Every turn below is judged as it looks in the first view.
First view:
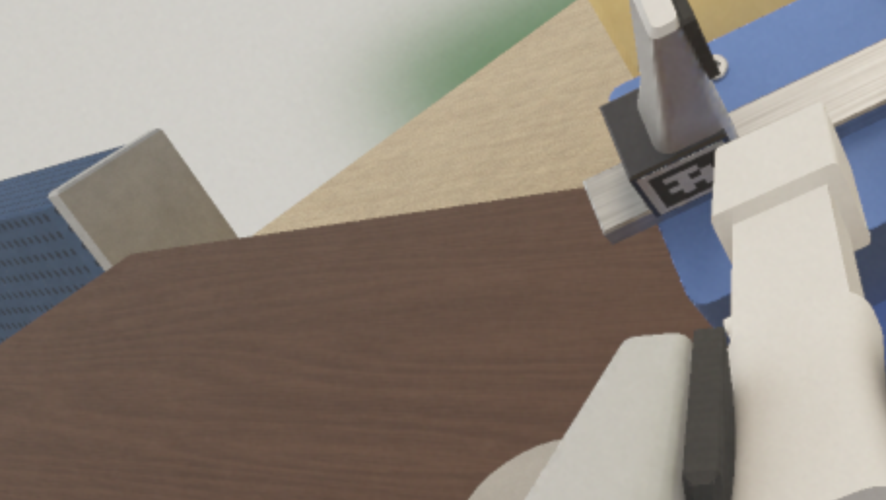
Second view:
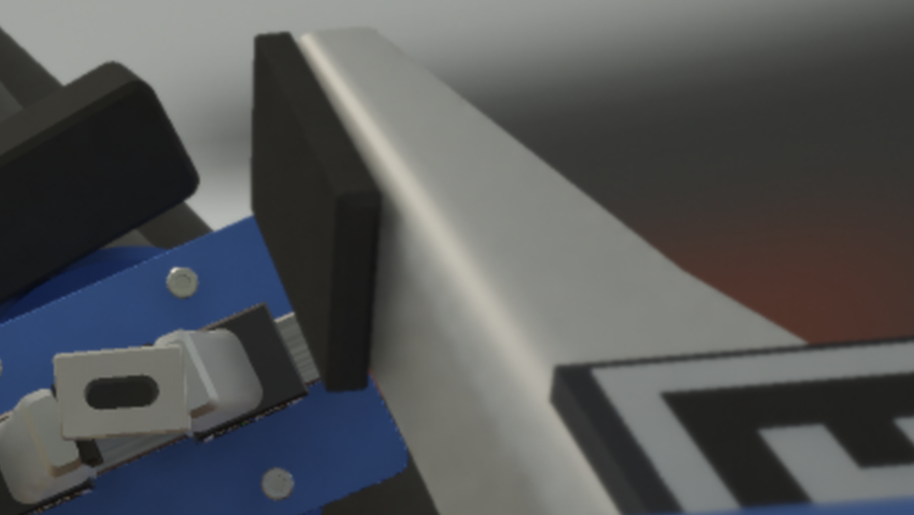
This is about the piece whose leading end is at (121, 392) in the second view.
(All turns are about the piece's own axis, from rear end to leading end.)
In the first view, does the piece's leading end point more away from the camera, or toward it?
Away
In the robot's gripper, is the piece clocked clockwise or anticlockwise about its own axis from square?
Anticlockwise
